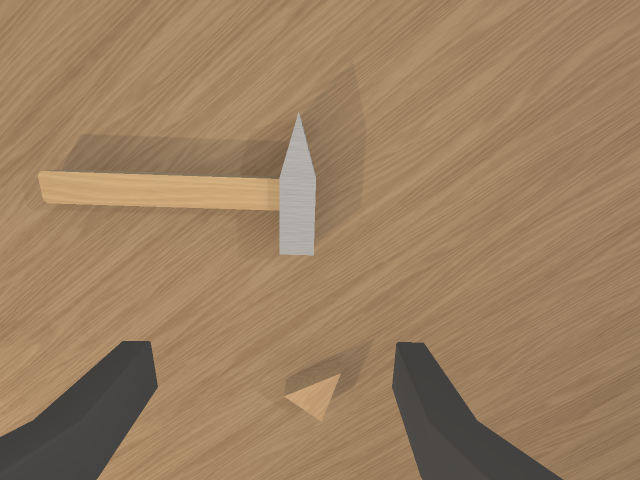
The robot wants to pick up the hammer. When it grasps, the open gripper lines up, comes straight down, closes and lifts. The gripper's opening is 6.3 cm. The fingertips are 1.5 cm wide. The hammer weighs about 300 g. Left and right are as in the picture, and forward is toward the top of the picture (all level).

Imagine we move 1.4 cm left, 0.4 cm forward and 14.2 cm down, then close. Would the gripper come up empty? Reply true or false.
false
